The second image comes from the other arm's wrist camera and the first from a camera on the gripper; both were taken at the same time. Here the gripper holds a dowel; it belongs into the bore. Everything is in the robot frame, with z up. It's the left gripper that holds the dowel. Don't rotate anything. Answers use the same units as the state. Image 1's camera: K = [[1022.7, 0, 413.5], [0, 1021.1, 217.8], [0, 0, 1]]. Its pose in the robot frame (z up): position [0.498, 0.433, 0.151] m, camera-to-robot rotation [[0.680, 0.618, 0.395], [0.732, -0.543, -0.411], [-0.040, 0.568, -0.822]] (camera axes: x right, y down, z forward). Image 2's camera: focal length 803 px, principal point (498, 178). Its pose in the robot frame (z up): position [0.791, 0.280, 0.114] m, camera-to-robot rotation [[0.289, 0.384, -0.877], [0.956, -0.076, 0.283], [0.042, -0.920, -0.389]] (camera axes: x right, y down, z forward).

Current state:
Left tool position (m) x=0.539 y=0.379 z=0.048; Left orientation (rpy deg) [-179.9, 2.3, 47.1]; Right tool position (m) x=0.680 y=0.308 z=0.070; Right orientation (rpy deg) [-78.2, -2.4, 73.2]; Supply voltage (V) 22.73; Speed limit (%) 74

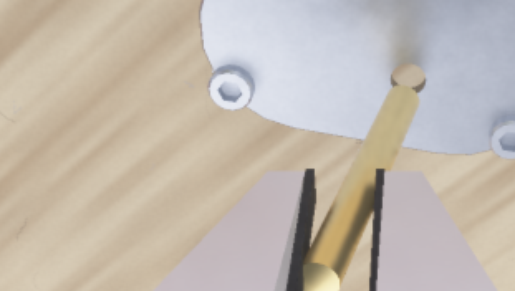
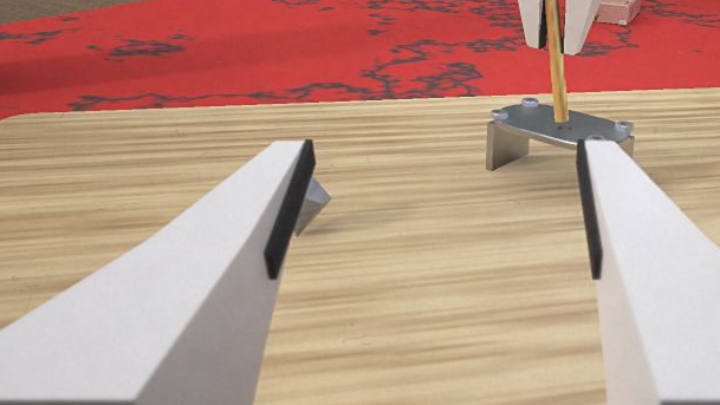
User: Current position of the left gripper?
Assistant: x=0.539 y=0.379 z=0.048
